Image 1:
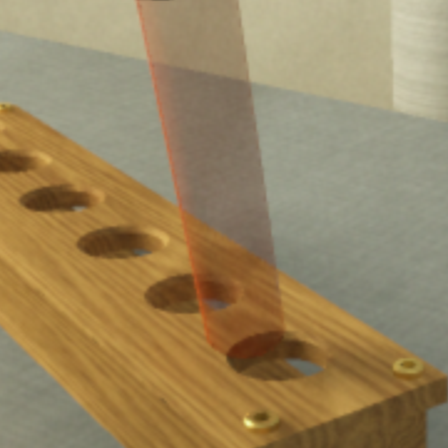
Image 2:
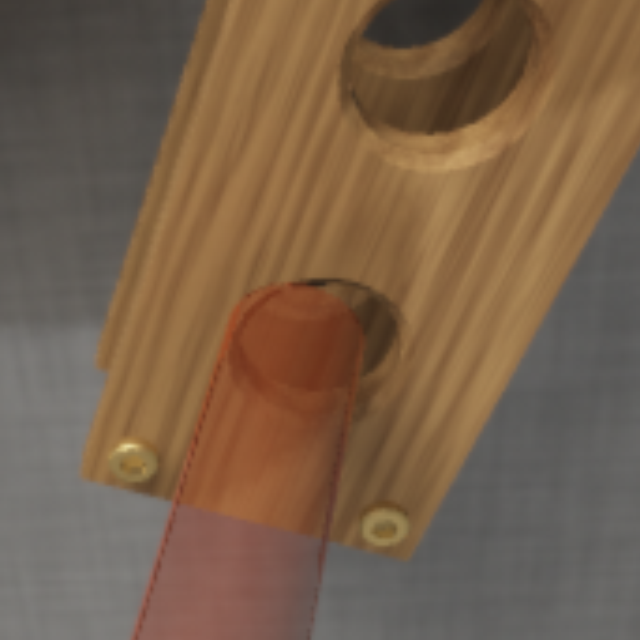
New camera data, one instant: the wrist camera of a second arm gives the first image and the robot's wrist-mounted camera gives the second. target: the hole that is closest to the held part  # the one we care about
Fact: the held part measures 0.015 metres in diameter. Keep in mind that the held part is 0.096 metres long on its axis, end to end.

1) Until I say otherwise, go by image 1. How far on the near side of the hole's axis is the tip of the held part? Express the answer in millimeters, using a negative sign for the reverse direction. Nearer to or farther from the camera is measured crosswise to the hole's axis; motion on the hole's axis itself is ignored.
-1.7

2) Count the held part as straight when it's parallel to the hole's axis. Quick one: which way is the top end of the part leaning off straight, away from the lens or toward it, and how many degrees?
Toward the lens, 12°

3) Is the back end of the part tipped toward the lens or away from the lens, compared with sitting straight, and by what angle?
Toward the lens, 12°

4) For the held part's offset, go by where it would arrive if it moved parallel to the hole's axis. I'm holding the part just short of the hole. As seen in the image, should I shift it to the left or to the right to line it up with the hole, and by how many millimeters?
To the right, 6.3 mm

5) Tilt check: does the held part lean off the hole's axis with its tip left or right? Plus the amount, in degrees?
Right, 4°

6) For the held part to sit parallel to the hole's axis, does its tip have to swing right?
No
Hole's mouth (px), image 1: (281,354)
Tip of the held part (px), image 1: (246,335)
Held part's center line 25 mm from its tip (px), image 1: (227,227)
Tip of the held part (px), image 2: (296,333)
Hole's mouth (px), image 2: (320,356)
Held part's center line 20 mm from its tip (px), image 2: (265,459)
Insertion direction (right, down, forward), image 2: [0.10, -0.59, 0.80]
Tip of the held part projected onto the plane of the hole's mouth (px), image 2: (294,314)
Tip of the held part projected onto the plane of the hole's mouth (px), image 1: (248,352)
